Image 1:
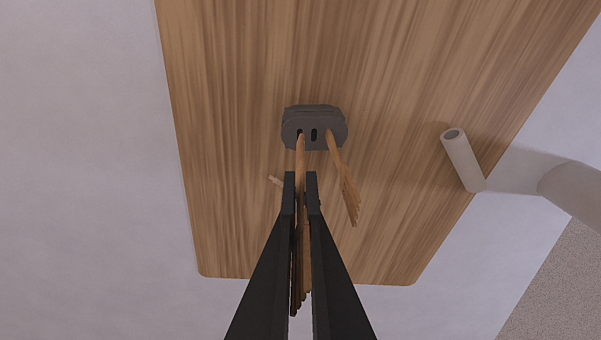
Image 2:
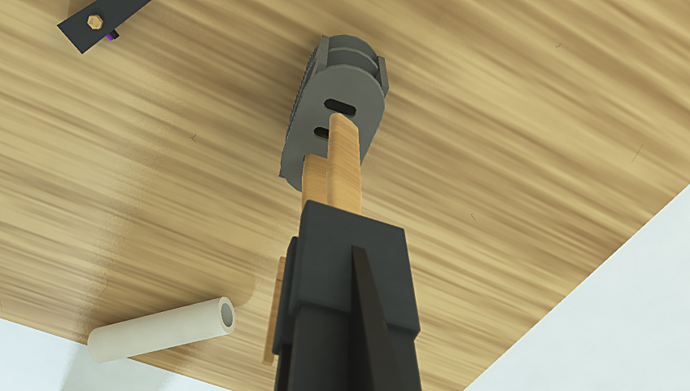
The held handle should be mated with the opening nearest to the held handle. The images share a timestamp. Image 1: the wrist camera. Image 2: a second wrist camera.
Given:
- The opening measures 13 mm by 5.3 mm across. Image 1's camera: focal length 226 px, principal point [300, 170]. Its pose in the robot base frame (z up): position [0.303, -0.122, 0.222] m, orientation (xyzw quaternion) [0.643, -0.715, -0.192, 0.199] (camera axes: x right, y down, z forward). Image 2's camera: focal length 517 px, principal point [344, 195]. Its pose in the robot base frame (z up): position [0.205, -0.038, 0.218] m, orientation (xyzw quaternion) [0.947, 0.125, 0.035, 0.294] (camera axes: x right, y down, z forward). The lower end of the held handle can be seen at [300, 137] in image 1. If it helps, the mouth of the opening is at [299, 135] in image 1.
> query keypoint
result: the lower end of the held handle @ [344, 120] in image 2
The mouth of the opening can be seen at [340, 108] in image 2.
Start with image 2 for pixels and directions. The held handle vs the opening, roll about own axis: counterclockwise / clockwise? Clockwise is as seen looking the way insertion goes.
clockwise
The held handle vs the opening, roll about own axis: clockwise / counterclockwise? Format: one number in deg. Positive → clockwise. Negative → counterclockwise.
18
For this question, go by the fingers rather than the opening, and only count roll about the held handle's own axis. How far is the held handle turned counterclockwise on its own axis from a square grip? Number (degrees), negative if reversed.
-18
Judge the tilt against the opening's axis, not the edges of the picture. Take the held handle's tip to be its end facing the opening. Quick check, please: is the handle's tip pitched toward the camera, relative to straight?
No
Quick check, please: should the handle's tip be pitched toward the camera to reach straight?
Yes
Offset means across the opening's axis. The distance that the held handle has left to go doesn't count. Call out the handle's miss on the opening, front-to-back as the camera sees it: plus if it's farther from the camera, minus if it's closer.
+0.7 mm
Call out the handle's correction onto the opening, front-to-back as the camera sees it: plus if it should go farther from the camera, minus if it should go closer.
-0.7 mm
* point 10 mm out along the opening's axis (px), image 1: [300, 140]
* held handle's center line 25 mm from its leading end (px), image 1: [300, 151]
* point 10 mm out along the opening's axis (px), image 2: [339, 120]
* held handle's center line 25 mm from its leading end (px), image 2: [344, 151]
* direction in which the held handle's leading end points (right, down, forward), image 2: [0.00, -0.53, 0.84]
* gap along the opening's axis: 8.4 mm
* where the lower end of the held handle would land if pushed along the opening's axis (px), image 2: [344, 110]
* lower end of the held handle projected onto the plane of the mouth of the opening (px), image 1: [300, 133]
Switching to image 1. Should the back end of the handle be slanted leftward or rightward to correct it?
It should be slanted rightward.
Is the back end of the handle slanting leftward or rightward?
It slants leftward.
